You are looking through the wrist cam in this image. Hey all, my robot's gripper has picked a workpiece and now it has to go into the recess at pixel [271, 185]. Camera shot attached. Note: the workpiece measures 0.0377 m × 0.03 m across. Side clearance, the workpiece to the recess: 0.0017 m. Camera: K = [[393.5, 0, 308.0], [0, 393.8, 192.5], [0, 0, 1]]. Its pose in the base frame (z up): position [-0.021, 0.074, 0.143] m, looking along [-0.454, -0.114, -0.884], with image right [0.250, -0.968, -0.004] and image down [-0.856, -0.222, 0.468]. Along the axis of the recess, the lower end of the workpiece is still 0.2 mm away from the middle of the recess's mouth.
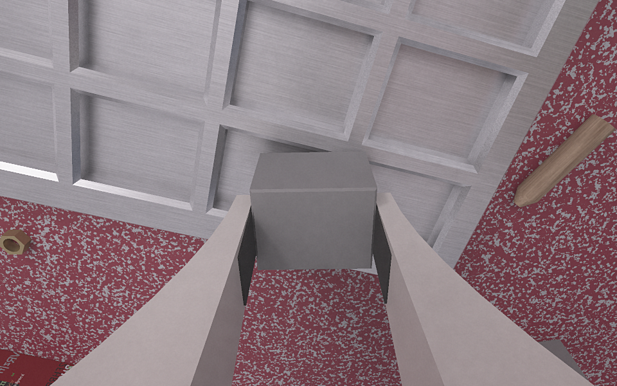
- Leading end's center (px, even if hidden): (313, 188)
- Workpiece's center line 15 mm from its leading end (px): (313, 208)
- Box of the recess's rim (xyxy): [211, 130, 336, 232]
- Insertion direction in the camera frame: [0.00, -0.47, 0.88]
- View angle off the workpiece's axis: 27°
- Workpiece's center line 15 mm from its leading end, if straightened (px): (313, 208)
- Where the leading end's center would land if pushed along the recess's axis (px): (313, 188)
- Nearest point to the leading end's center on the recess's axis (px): (271, 185)
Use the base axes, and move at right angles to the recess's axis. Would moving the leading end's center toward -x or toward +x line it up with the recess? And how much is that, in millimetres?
2.6 mm -x
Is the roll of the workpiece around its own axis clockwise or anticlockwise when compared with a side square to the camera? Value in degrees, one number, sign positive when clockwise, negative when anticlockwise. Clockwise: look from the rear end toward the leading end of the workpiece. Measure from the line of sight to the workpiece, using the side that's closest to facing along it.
0
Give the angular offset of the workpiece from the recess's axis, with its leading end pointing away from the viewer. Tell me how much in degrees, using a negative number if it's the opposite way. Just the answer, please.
0
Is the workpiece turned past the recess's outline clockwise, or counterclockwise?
counterclockwise
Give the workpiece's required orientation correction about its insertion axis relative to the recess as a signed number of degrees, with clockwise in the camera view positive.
16°
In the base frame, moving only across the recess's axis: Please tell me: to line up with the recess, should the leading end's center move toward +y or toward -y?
+y
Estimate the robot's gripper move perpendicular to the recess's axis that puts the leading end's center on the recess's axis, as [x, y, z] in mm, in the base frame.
[-2.6, 15.4, 0.0]
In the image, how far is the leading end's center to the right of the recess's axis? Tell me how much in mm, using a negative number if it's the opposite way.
15.7
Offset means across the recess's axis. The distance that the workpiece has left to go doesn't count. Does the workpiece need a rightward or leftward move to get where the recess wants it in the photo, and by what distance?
Leftward, 15.7 mm
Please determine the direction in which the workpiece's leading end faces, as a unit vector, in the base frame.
[0.00, 0.00, -1.00]
